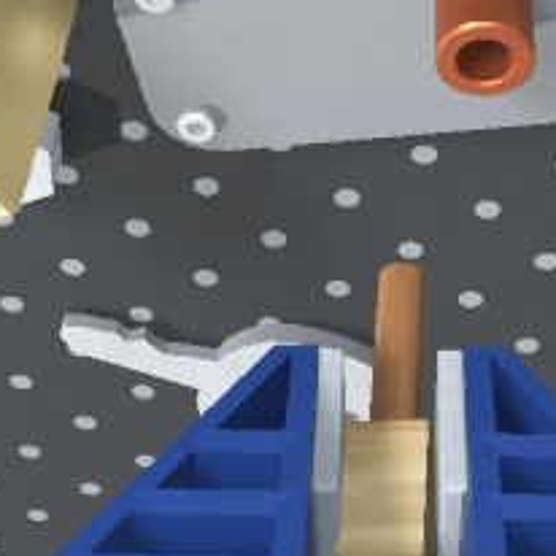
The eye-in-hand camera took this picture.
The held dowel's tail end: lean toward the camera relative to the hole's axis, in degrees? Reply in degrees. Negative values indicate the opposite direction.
-4
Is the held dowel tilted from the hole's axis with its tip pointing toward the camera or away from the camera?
Toward
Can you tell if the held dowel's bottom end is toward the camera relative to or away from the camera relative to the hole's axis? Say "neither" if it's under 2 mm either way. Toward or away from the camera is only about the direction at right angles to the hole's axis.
neither
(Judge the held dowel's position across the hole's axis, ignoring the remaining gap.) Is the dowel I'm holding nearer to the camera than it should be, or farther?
It's farther than it should be.
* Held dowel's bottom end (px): (403, 277)
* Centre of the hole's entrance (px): (485, 62)
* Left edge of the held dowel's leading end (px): (379, 276)
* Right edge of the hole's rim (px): (514, 62)
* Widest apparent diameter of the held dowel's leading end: 47 px
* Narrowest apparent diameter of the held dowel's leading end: 28 px
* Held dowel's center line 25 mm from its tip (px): (388, 524)
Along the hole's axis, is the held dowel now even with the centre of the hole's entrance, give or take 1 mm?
No
